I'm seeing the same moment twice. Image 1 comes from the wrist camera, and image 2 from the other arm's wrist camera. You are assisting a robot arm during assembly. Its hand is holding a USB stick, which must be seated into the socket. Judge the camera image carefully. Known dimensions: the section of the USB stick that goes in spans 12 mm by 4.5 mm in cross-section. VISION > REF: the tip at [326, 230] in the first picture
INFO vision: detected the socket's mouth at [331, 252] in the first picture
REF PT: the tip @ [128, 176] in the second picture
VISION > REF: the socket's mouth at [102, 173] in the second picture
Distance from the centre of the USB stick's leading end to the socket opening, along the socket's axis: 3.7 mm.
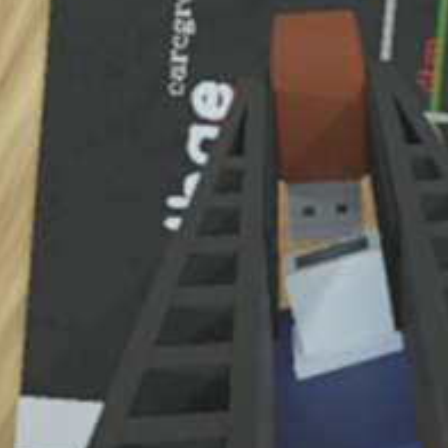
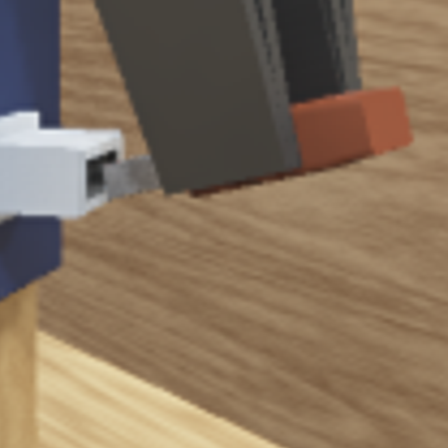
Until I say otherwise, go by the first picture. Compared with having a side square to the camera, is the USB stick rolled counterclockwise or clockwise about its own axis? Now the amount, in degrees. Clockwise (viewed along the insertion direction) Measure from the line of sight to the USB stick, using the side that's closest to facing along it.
1° counterclockwise
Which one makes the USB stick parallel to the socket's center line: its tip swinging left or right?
Right
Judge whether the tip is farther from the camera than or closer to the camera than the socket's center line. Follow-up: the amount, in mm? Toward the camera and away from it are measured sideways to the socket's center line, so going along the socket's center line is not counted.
0.2 mm farther
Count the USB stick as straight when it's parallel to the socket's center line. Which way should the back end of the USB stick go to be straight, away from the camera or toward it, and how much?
Away from the camera, 16 degrees.
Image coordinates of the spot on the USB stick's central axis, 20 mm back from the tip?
[320, 123]
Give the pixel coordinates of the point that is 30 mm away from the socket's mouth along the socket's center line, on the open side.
[279, 78]
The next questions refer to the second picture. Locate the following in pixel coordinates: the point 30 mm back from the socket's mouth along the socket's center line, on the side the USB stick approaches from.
[327, 184]
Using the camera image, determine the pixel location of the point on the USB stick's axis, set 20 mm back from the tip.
[261, 147]
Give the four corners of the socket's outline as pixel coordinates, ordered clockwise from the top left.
[85, 160], [118, 147], [118, 185], [86, 201]
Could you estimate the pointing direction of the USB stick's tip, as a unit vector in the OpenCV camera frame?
[-0.83, 0.15, 0.54]
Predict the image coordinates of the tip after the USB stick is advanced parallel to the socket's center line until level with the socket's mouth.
[102, 175]
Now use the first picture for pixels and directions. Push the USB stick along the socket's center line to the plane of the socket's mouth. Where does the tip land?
[332, 251]
